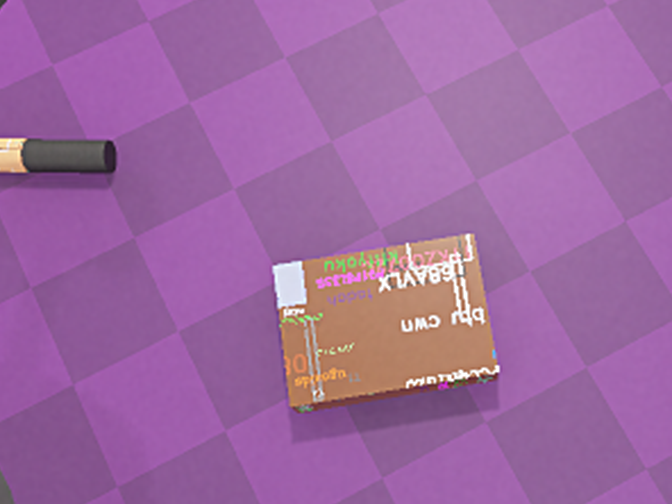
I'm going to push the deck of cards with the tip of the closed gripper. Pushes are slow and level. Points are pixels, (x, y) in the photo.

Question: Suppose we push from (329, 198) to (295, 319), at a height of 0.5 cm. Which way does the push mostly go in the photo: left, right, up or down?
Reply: down

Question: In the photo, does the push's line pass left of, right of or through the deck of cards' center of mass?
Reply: Left of it

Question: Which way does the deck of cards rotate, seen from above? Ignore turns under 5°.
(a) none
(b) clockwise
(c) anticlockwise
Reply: c
